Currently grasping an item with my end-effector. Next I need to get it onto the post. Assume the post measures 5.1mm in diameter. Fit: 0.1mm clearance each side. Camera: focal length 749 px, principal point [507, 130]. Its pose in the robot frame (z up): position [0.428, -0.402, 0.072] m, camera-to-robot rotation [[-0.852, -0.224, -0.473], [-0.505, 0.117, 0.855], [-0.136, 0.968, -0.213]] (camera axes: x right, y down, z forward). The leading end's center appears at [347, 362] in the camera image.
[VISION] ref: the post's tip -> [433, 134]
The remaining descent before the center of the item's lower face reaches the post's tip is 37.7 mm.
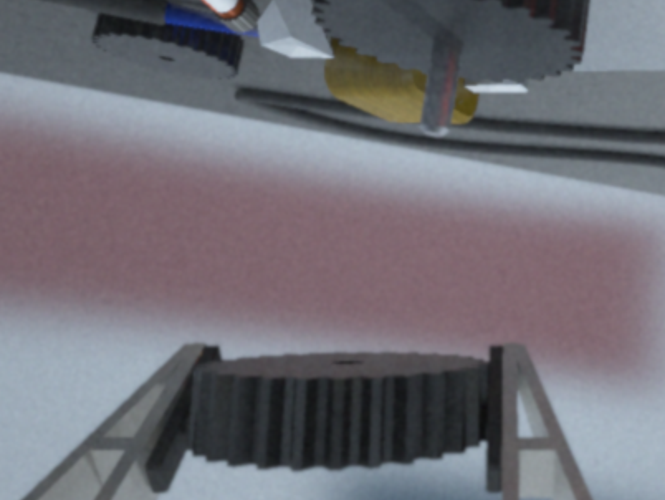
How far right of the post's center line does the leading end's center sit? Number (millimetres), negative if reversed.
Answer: -7.6

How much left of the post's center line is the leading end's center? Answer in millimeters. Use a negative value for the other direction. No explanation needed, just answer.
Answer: 7.6

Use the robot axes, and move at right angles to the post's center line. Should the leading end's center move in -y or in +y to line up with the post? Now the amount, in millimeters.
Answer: -y, 9.3 mm

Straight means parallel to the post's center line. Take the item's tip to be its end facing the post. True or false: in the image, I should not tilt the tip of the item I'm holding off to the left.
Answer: True

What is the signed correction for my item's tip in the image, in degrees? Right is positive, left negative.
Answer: 8°

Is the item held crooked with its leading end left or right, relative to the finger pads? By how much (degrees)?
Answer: 0 degrees

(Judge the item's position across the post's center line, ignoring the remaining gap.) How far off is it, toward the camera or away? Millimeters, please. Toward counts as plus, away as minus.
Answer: -7.0 mm

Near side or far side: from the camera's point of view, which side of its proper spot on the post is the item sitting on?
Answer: Far side

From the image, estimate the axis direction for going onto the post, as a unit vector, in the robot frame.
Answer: [0.00, 0.00, -1.00]

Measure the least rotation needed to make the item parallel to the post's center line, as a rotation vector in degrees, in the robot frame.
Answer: [-4, 7, 0]

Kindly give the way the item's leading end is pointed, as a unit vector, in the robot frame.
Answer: [0.12, 0.06, -0.99]
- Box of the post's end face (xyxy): [424, 131, 443, 136]
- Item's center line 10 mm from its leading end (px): [344, 428]
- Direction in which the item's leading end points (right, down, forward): [0.00, -0.98, 0.21]
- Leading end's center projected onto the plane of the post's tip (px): [387, 134]
